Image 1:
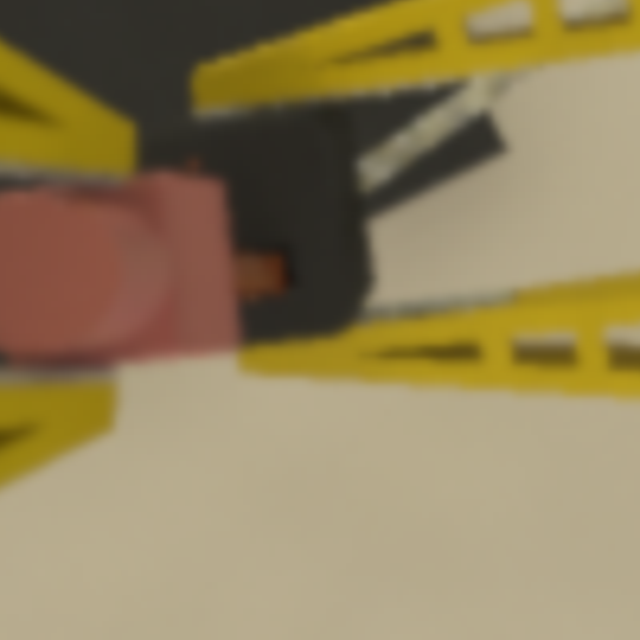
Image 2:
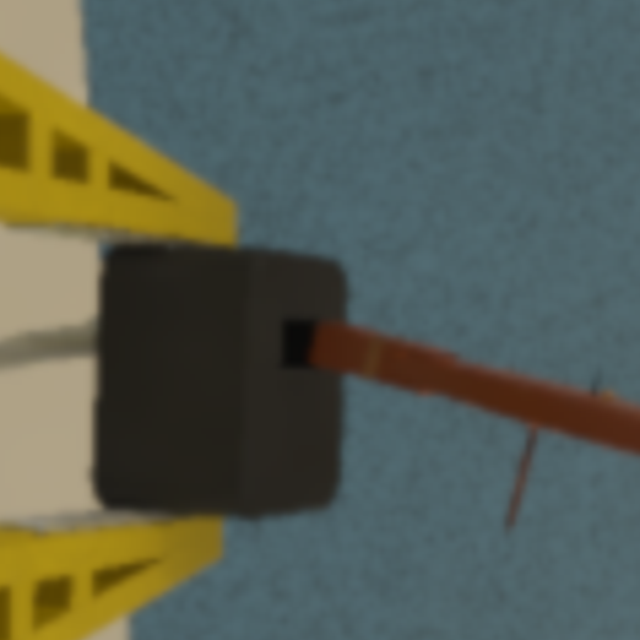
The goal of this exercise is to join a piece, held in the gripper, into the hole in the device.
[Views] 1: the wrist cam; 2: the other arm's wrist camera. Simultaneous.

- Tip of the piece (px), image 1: [249, 278]
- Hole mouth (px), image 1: [254, 271]
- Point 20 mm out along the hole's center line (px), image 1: [218, 313]
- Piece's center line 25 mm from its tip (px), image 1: [194, 277]
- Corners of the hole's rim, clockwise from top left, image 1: [213, 255], [288, 246], [295, 288], [220, 296]
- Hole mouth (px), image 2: [300, 343]
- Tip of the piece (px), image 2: [329, 342]
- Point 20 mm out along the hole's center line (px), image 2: [506, 351]
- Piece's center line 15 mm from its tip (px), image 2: [479, 385]
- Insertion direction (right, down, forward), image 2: [-0.91, -0.03, 0.42]
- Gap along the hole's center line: 2.9 mm
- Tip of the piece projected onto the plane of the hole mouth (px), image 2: [300, 341]
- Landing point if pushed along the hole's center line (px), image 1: [254, 273]
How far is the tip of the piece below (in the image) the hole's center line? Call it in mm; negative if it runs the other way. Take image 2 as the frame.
-0.2
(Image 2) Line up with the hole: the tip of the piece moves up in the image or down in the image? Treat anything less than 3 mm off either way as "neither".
neither
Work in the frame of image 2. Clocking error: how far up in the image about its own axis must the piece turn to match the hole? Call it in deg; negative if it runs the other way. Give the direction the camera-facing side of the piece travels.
0
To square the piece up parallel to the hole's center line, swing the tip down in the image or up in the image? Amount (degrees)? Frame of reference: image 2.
13 degrees down
